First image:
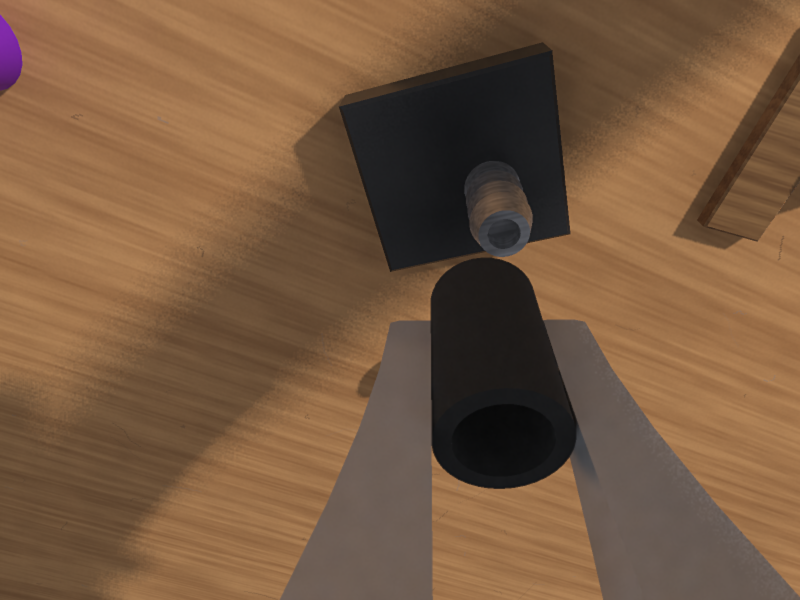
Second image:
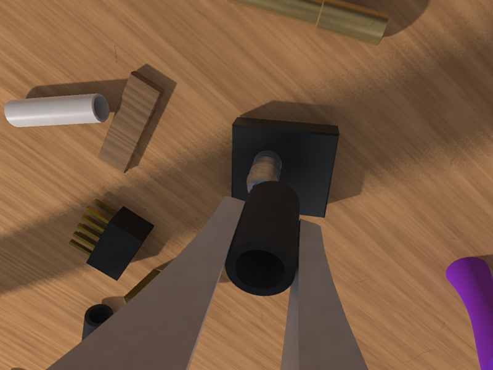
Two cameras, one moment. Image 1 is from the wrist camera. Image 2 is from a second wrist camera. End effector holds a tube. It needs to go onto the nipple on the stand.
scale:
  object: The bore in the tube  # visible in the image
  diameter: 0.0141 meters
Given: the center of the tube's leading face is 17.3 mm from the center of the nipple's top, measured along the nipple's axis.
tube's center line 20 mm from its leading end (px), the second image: [266, 237]
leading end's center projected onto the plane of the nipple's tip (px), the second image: [277, 182]
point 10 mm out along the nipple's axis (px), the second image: [256, 202]
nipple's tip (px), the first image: [504, 234]
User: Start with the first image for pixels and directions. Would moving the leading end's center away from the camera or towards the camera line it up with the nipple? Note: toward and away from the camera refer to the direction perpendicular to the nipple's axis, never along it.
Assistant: towards
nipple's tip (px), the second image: [260, 189]
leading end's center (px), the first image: [482, 302]
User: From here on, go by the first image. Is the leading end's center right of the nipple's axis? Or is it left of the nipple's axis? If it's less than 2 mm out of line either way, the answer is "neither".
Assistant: left
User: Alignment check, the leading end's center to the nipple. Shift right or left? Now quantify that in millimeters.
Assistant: 6.9 mm right
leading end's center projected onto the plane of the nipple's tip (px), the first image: [475, 258]
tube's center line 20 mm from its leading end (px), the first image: [492, 371]
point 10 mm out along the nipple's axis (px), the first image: [510, 256]
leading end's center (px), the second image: [272, 204]
